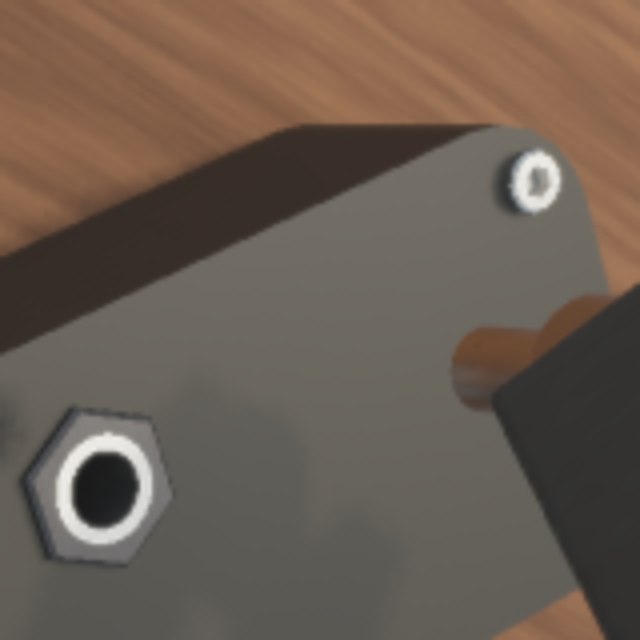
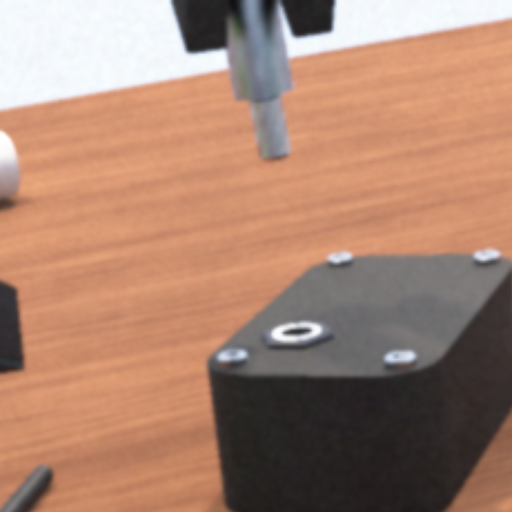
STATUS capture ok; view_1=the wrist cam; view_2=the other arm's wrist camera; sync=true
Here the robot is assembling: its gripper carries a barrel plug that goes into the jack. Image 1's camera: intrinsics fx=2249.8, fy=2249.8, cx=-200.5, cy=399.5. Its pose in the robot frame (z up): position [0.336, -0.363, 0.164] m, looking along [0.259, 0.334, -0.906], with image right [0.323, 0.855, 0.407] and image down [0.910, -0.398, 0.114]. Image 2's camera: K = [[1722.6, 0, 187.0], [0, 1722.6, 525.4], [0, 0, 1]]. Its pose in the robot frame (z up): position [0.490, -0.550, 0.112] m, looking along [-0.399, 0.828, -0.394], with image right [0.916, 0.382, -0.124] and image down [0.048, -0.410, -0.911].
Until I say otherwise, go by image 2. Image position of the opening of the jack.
x=297, y=332
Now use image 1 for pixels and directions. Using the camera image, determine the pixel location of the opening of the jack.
x=104, y=489
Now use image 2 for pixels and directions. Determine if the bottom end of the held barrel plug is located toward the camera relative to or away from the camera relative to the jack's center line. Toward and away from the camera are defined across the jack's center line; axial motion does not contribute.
away
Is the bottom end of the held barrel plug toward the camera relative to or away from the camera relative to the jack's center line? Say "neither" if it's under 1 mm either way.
away
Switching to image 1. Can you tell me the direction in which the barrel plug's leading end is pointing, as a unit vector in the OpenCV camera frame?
[-0.35, -0.07, 0.93]
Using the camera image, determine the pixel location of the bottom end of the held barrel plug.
x=478, y=368
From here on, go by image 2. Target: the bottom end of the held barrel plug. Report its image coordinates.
x=275, y=158
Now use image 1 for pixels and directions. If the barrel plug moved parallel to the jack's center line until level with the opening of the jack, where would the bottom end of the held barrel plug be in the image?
x=240, y=333
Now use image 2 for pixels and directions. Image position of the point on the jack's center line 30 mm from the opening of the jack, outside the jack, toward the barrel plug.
x=278, y=152
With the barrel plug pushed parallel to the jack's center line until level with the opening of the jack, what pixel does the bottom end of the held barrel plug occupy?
x=291, y=305
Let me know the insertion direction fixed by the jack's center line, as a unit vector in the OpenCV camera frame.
[0.12, 0.91, 0.39]
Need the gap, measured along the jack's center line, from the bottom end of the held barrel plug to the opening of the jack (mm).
26 mm
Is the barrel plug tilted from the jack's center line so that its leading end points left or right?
right
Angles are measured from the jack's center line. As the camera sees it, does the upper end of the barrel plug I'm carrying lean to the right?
No
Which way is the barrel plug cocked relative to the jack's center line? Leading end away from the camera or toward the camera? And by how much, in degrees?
away, 1 degree
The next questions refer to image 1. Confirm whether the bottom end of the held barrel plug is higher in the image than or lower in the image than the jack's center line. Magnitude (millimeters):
higher, 13 mm
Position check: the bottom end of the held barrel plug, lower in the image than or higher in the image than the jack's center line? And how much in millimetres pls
higher, 13 mm
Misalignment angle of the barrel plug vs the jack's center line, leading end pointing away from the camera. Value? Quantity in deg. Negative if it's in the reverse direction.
4
